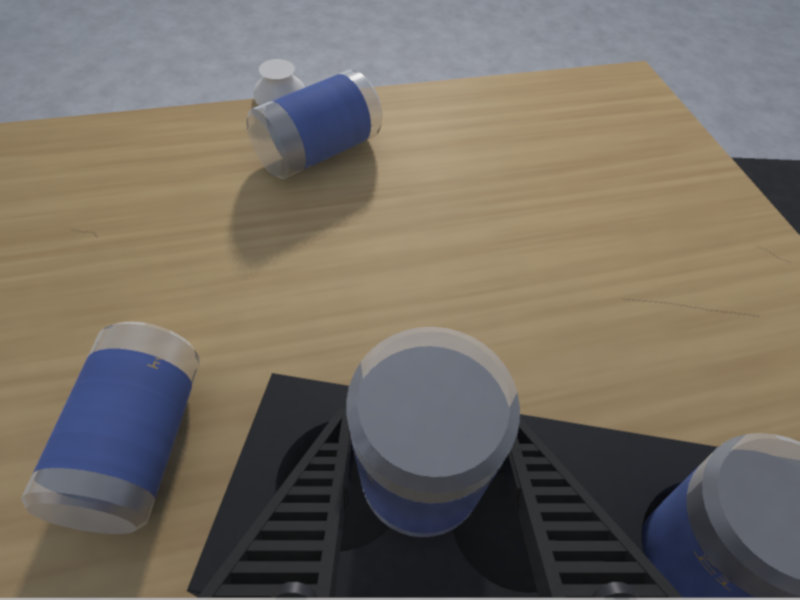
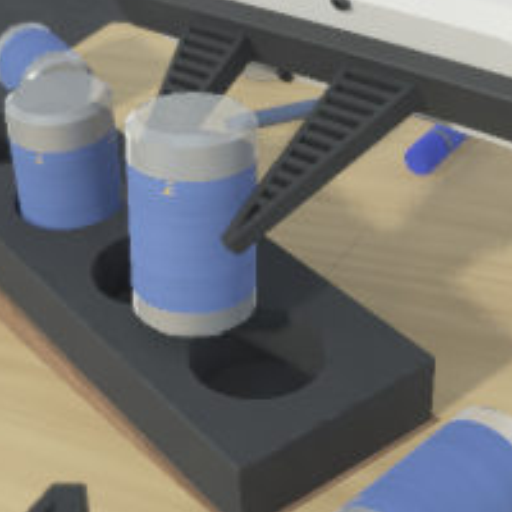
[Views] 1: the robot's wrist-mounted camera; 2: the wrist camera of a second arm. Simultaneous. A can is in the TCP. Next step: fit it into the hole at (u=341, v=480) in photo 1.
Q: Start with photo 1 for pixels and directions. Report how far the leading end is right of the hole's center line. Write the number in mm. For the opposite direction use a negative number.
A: 19.6

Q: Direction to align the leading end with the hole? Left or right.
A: Left

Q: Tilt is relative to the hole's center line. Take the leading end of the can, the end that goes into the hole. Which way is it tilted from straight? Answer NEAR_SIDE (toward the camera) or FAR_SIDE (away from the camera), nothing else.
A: FAR_SIDE

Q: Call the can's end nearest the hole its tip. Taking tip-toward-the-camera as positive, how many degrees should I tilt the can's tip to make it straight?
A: 7 degrees

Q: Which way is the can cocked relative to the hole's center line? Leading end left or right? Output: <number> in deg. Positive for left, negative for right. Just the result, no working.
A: 1

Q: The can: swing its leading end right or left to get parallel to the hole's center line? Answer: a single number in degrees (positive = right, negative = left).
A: 1

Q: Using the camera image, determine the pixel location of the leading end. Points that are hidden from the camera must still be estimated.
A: (421, 473)

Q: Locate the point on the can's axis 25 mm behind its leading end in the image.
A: (426, 444)

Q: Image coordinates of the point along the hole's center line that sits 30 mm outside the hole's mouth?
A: (324, 429)

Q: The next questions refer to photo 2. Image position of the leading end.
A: (194, 309)

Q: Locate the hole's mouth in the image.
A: (257, 351)

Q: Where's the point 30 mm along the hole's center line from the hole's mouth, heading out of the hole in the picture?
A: (252, 248)

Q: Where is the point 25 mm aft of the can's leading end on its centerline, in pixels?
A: (192, 217)

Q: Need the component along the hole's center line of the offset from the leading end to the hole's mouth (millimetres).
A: 3.1

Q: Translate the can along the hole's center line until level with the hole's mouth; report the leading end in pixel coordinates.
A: (195, 319)

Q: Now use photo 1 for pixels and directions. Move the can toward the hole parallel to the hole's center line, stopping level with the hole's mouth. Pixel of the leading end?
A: (421, 478)
